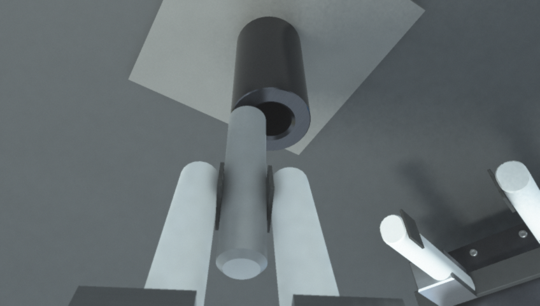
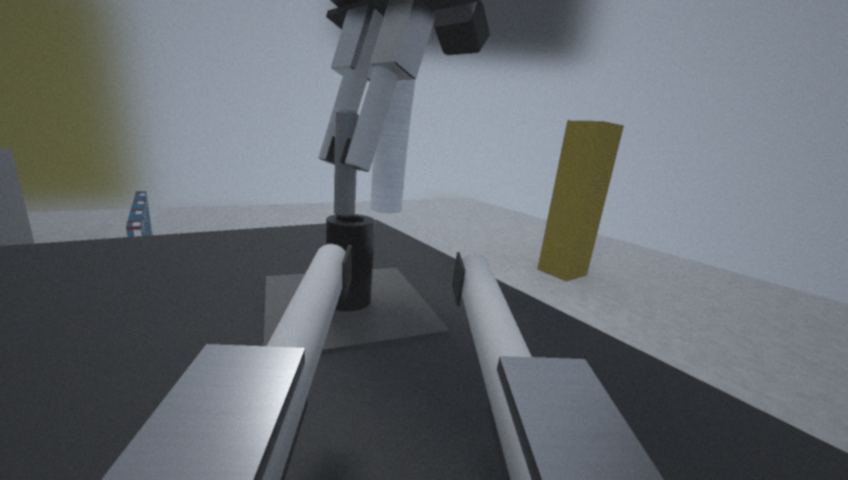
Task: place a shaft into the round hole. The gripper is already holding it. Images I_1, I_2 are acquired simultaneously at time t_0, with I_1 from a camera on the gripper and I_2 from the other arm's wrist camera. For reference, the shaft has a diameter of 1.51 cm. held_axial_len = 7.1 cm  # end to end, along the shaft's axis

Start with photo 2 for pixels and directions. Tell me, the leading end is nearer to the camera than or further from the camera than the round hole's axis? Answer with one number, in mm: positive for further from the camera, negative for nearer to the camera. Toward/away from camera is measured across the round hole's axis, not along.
+9

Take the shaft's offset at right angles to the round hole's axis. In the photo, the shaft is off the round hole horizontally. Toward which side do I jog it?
The right side
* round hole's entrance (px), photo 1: (270, 121)
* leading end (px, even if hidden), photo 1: (247, 117)
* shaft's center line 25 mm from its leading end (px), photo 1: (245, 159)
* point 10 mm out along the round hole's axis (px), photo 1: (270, 137)
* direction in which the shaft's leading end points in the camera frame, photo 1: [-0.01, -0.68, 0.73]
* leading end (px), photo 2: (344, 215)
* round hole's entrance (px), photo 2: (351, 218)
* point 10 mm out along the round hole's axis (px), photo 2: (351, 204)
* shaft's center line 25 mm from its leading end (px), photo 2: (345, 180)
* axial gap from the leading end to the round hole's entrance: 0 mm
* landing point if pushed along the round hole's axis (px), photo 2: (344, 215)
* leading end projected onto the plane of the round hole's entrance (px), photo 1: (247, 117)
